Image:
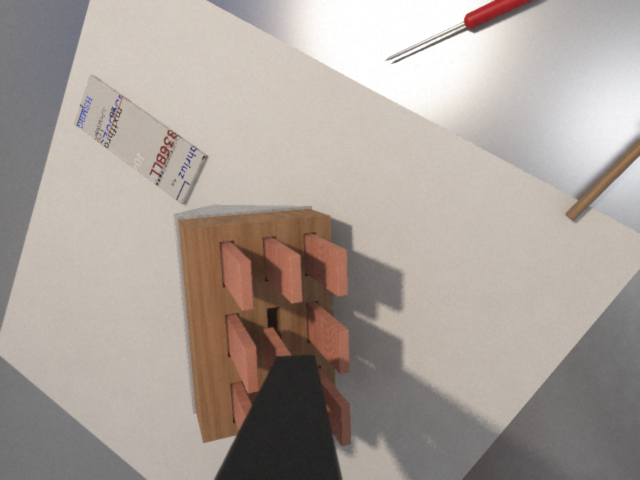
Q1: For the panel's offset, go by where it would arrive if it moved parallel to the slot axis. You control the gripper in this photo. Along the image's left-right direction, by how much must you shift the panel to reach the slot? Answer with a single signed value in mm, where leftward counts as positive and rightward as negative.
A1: -5 mm
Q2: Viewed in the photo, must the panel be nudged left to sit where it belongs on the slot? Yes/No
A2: No
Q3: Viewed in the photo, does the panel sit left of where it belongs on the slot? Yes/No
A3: Yes
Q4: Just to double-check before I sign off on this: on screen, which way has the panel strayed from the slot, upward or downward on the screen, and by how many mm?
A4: Downward, 5 mm
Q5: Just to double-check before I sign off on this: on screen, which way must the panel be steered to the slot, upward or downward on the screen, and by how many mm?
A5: Upward, 5 mm
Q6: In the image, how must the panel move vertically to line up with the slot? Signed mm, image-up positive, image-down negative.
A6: +5 mm
